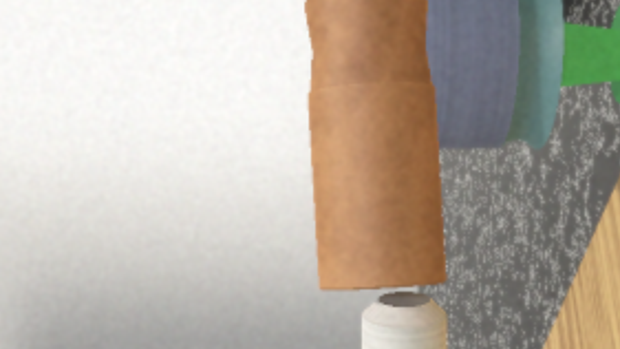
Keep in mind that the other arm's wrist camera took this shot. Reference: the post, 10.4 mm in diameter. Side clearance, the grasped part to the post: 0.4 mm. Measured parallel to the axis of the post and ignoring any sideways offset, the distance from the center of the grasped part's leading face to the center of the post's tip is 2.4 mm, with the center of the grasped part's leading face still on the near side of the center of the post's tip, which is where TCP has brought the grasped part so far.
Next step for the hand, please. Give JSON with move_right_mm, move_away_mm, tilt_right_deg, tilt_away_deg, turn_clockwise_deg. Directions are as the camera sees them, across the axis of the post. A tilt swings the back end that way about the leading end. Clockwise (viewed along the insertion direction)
{"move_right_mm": 2.6, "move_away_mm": 2.4, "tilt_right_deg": 3, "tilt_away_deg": -15, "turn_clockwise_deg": 0}
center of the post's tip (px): (404, 299)
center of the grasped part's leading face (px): (382, 286)
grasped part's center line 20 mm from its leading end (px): (373, 120)
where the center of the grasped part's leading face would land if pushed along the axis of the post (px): (383, 305)
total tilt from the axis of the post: 15°
